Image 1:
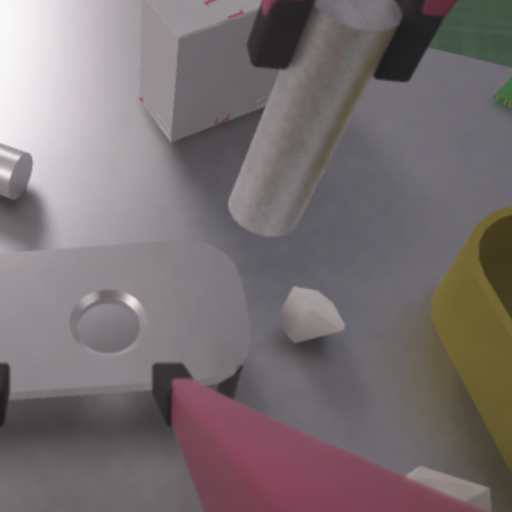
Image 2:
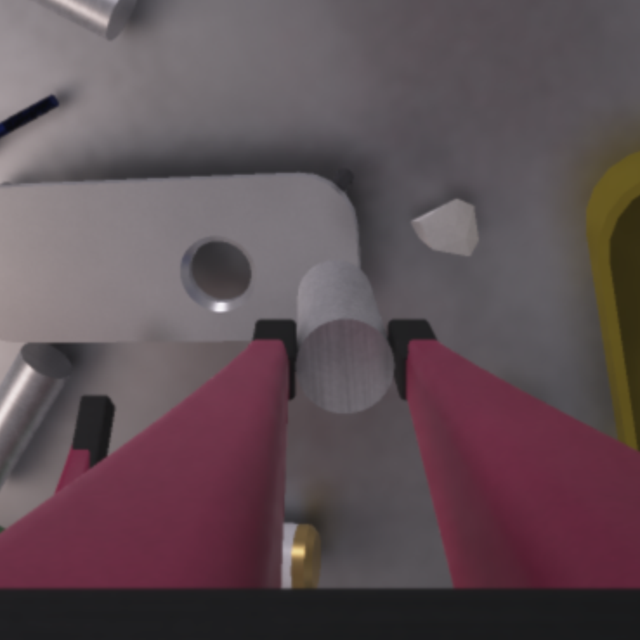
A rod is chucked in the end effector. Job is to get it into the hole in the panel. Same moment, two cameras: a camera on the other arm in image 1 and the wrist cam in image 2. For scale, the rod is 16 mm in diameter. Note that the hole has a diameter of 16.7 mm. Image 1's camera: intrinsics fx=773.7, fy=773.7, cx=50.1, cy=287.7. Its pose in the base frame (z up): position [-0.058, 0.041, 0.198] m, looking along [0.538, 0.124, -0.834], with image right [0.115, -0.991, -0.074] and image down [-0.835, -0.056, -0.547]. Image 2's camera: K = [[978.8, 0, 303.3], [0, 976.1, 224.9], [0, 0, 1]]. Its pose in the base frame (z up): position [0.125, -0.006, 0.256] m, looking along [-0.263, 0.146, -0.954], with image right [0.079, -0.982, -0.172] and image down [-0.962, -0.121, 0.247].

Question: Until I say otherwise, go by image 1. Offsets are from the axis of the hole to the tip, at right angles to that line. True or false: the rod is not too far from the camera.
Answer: False

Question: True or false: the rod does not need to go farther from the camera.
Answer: True

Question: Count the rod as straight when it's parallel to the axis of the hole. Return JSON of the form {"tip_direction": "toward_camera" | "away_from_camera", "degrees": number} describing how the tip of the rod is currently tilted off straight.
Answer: {"tip_direction": "toward_camera", "degrees": 7}

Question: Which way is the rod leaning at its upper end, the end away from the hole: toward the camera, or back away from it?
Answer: Back away from it

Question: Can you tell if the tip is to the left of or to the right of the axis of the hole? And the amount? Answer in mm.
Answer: right, 33.8 mm

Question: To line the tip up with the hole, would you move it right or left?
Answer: left

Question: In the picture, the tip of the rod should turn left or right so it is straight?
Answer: right

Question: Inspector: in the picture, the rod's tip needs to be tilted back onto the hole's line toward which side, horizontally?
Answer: Right
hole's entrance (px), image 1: (108, 321)
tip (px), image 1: (263, 210)
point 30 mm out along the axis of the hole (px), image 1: (106, 255)
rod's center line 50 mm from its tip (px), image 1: (353, 10)
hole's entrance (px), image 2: (218, 274)
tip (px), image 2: (335, 296)
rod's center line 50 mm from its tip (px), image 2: (344, 364)
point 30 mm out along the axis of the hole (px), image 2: (184, 312)
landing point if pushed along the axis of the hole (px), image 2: (355, 251)
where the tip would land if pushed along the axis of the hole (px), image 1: (242, 295)
